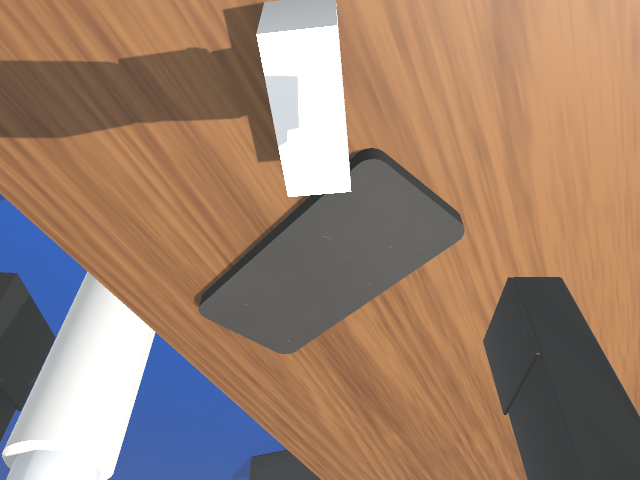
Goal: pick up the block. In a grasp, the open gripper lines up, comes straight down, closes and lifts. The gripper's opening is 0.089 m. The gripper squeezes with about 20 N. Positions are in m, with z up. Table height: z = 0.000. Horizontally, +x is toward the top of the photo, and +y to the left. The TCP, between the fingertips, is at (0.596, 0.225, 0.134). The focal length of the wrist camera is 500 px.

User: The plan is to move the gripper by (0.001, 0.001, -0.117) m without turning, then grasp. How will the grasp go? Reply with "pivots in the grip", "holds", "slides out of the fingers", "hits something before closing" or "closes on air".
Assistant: holds

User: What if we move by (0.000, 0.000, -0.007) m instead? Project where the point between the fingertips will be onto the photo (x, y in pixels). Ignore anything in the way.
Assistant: (269, 283)

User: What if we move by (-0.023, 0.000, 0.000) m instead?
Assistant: (274, 374)

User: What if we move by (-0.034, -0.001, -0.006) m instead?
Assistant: (282, 375)

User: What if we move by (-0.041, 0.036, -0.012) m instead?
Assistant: (149, 372)
